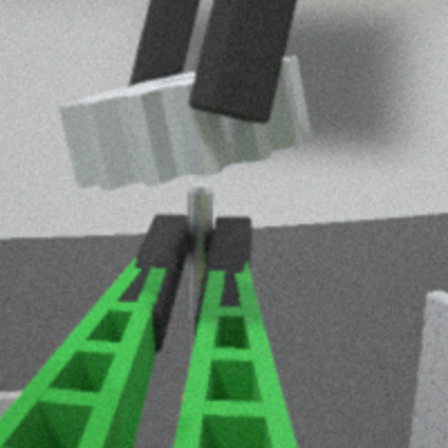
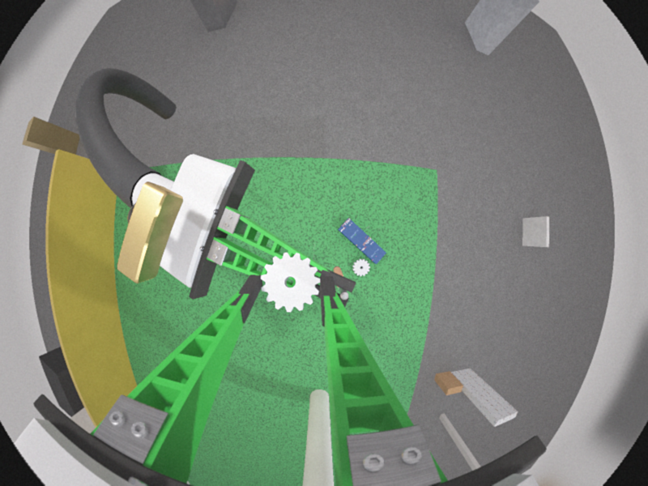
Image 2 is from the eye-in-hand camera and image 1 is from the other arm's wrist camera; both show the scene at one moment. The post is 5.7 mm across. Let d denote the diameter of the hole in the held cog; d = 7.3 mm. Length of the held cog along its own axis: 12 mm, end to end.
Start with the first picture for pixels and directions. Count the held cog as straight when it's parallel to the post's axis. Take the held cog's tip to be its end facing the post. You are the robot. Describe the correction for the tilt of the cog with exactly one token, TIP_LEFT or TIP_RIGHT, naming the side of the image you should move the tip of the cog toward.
TIP_LEFT
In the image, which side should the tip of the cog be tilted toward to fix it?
Left
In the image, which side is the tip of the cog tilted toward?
Right
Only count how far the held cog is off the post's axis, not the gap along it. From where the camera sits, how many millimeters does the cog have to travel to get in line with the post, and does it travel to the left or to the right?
1 mm, to the right
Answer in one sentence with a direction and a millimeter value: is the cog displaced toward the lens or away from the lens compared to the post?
It is displaced 38 mm toward the lens.
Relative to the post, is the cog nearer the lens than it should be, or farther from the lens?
Nearer
